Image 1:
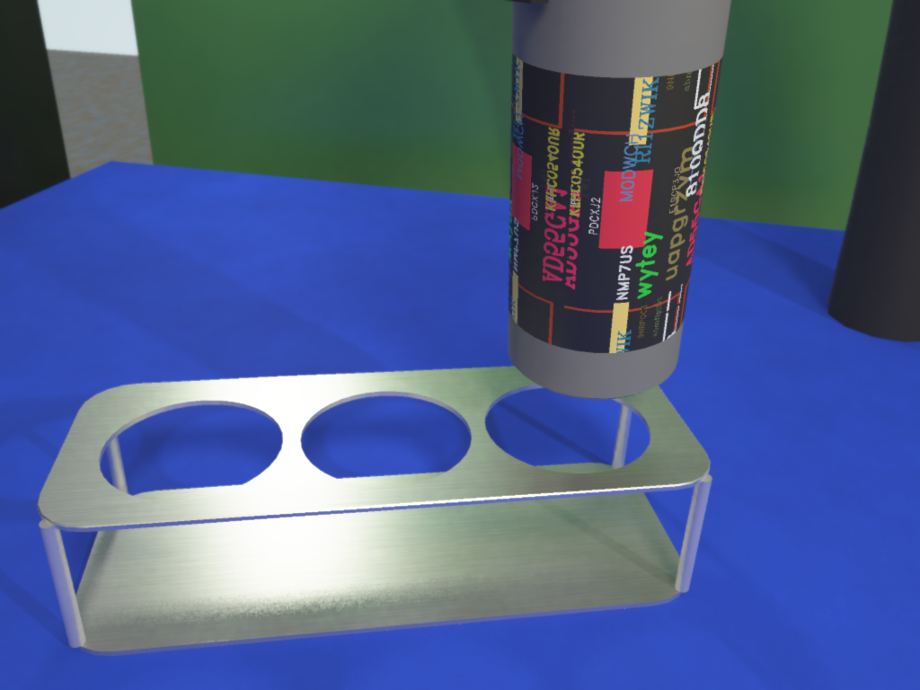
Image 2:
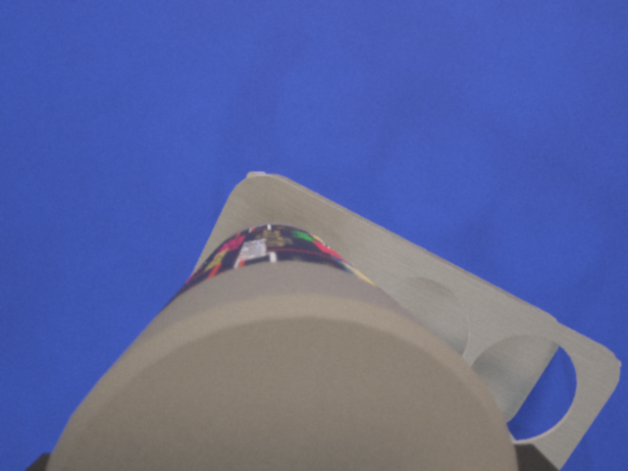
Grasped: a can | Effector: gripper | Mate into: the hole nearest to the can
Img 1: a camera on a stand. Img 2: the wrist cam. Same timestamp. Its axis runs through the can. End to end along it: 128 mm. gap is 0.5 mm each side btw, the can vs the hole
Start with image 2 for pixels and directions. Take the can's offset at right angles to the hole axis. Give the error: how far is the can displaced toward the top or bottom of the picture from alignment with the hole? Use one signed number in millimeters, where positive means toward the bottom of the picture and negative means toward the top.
-0.9 mm
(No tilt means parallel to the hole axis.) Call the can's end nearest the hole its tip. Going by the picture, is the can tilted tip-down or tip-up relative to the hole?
tip-down
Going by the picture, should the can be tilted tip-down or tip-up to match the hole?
tip-up
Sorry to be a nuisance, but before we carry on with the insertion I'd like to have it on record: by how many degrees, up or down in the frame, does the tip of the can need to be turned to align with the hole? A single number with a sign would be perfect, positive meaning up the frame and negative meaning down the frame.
+2.8°
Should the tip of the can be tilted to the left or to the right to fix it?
The tip should be tilted to the right.
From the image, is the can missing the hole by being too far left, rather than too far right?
Yes
